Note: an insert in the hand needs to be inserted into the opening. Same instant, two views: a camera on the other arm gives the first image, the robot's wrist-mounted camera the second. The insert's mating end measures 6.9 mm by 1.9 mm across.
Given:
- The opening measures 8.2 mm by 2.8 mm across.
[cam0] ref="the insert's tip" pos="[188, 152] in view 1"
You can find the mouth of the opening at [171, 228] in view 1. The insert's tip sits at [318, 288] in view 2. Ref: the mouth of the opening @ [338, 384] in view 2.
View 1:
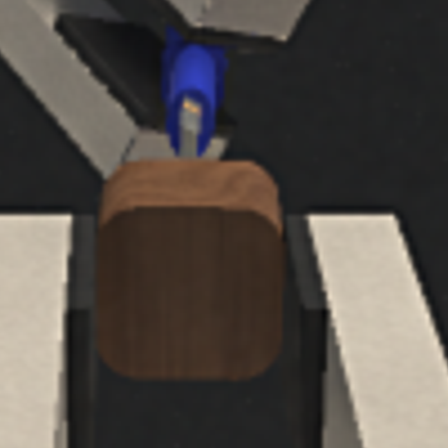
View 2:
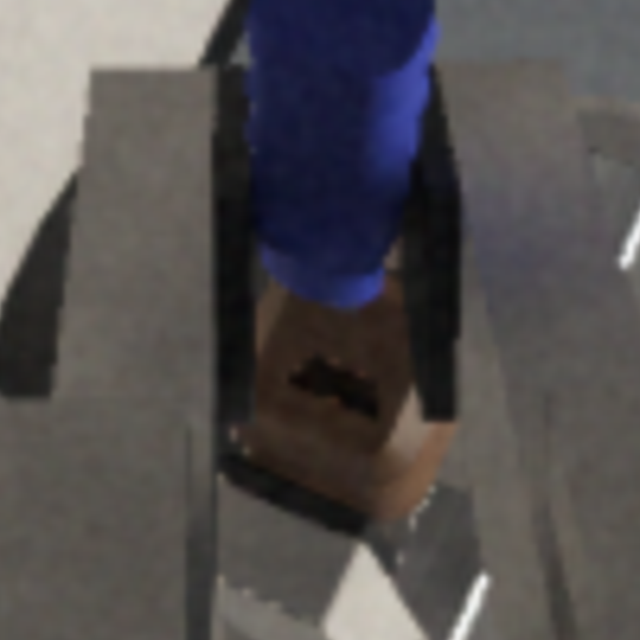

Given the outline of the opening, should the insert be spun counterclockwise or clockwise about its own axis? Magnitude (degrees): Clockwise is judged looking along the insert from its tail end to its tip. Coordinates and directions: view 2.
Clockwise, 2 degrees

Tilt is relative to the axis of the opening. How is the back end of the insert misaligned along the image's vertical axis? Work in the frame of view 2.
Tilted down

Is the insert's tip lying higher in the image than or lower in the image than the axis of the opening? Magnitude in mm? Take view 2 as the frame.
Higher, 1.5 mm

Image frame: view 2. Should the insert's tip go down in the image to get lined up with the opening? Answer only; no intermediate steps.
Yes
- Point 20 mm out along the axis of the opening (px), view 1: [173, 166]
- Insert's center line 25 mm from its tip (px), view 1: [194, 66]
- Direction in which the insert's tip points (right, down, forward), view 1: [-0.05, 0.48, -0.87]
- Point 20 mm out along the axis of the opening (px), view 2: [313, 323]
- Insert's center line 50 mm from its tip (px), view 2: [336, 85]
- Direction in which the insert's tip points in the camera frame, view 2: [0.02, 0.28, 0.96]
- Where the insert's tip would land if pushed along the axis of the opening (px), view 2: [348, 366]
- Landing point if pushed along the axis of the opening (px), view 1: [188, 226]
